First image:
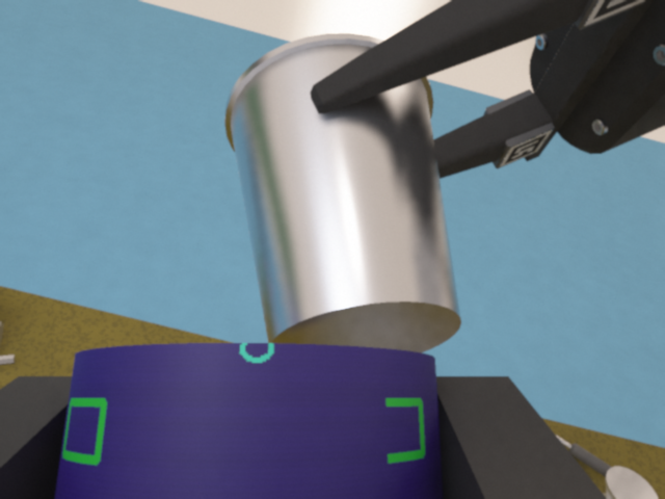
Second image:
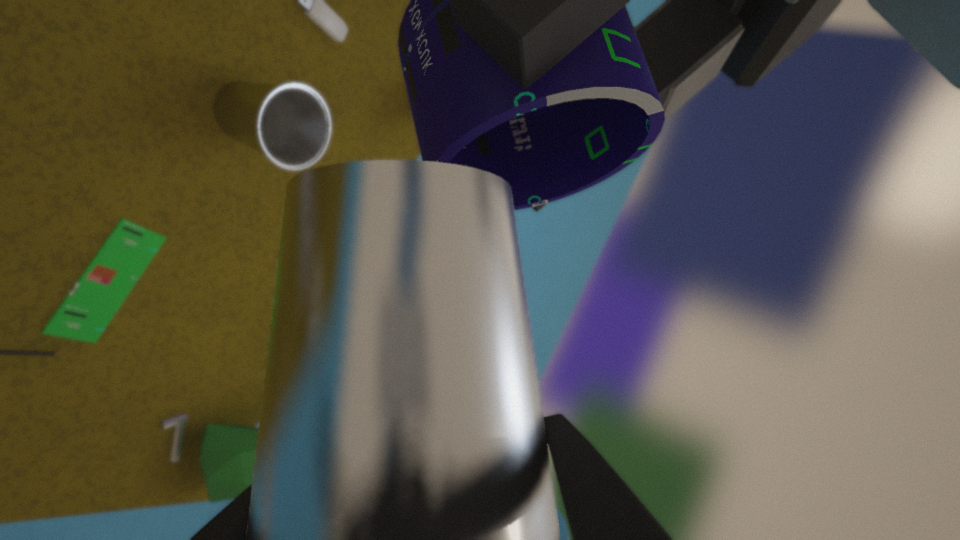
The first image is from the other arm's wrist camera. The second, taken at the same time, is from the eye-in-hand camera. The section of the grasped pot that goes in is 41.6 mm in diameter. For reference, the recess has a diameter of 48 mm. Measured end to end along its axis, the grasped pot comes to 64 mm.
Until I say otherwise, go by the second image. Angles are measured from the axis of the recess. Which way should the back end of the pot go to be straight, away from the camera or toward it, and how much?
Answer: Toward the camera, 8 degrees.
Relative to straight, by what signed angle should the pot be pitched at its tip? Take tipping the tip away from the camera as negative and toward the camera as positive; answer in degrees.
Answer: -8°
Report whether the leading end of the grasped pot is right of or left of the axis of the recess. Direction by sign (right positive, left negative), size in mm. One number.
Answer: -30
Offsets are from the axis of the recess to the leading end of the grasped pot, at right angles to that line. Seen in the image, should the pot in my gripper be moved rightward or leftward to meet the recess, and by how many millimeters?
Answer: Rightward, 30 mm
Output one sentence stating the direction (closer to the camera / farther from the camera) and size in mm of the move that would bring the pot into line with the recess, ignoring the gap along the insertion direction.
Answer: Move it 17 mm farther from the camera.
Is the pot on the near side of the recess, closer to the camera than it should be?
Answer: Yes
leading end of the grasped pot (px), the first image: [365, 340]
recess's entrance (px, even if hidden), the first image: [262, 360]
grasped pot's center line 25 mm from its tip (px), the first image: [349, 241]
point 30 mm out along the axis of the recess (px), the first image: [269, 186]
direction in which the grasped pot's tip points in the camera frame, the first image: [0.12, 0.86, -0.49]
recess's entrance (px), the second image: [543, 164]
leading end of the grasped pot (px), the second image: [403, 194]
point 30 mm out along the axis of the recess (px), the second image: [579, 289]
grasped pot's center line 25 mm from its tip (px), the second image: [406, 324]
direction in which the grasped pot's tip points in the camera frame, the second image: [-0.03, -1.00, 0.07]
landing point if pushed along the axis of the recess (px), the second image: [397, 165]
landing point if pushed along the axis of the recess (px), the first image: [366, 370]
